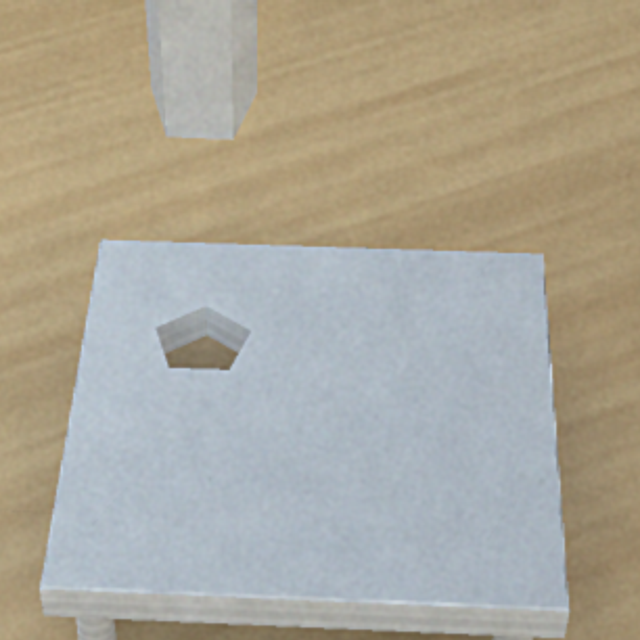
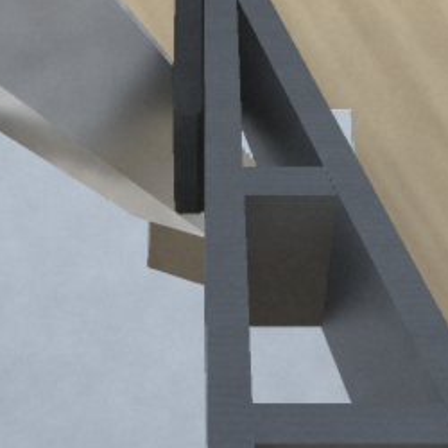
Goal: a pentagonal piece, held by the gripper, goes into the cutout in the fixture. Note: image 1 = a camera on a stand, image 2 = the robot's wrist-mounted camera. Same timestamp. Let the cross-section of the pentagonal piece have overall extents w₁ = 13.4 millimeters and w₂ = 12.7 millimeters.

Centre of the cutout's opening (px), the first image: (202, 340)
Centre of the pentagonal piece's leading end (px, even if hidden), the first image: (203, 105)
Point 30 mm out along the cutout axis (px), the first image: (196, 170)
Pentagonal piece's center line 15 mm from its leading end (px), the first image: (200, 19)
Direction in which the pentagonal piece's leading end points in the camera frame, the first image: [0.01, 0.49, 0.87]
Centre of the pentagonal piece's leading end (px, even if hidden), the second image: (191, 173)
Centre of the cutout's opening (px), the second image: (192, 234)
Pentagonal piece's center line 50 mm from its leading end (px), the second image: (13, 15)
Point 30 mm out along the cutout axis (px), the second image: (191, 185)
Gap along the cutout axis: 40.3 mm
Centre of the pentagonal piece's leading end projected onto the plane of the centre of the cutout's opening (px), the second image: (192, 243)
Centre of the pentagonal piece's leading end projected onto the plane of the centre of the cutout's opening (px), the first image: (210, 340)
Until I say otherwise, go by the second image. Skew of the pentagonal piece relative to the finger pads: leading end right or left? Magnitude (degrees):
Right, 13°
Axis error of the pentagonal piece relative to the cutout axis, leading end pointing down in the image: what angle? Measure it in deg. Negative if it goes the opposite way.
-1
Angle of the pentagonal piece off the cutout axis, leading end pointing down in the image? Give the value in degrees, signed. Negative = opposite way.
-1
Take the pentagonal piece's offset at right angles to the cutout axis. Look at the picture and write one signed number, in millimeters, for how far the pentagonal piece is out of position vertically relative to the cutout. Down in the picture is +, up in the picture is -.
+1.1 mm
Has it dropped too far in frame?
Yes
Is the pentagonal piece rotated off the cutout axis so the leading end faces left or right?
Right
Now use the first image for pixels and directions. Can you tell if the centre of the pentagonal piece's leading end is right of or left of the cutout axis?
Right
